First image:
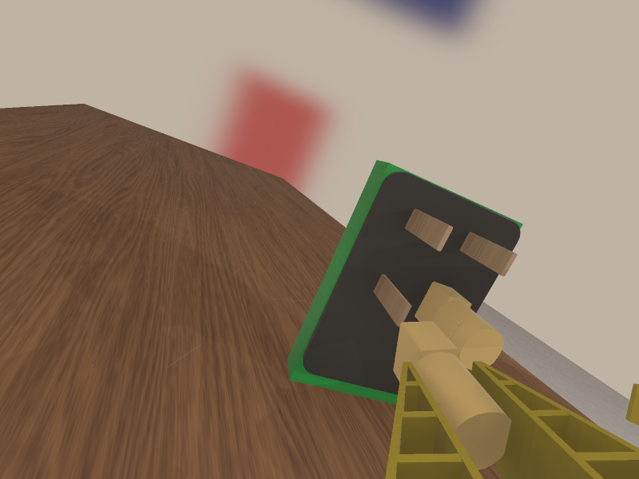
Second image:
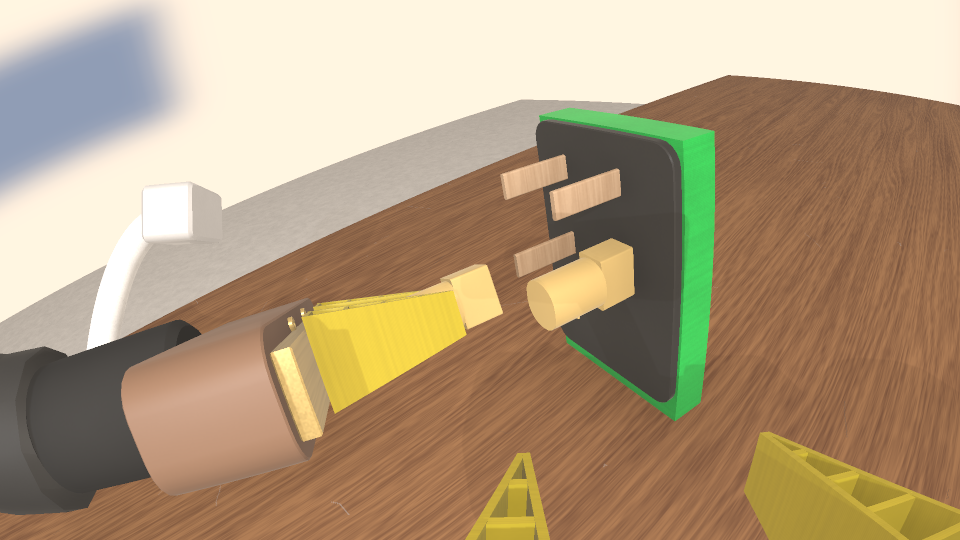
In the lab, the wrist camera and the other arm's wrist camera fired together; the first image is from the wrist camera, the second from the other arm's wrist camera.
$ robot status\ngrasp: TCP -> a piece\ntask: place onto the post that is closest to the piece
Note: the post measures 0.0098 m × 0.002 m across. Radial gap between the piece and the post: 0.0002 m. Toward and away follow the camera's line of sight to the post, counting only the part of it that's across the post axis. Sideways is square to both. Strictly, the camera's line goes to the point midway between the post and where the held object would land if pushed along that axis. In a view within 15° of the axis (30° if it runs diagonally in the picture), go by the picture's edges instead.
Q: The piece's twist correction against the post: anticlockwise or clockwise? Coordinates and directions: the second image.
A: The twist correction is clockwise.
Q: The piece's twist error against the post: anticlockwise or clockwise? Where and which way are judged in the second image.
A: The twist error is anticlockwise.
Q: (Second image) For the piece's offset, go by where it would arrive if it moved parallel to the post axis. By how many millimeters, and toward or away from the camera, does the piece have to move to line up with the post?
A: 2.6 mm toward the camera.
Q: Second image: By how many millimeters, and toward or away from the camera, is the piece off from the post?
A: 2.6 mm away from the camera.
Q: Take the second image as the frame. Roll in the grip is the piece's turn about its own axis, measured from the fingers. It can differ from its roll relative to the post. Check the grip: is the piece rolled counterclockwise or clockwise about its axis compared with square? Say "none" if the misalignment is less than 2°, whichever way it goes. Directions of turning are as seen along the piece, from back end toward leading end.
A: Clockwise
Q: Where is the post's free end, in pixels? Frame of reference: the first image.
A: (404, 315)
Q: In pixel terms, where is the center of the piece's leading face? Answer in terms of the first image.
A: (412, 346)
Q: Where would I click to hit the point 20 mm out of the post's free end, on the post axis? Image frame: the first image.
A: (429, 348)
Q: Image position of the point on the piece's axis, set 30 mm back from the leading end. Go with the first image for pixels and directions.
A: (463, 418)
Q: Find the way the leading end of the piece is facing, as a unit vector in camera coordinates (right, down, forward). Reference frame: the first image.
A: [-0.16, -0.30, 0.94]
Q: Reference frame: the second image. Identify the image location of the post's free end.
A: (516, 266)
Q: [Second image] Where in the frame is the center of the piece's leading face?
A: (489, 288)
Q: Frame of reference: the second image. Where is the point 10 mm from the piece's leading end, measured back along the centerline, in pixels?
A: (466, 298)
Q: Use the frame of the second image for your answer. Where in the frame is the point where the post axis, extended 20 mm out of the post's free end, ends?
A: (471, 285)
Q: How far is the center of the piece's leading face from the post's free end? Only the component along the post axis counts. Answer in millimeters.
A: 12.9 mm
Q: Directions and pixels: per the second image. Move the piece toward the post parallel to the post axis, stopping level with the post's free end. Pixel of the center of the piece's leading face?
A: (517, 276)
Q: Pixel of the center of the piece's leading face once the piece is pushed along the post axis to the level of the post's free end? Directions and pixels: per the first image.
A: (398, 325)
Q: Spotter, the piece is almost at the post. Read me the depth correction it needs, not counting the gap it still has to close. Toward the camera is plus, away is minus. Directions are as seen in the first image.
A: +2.1 mm
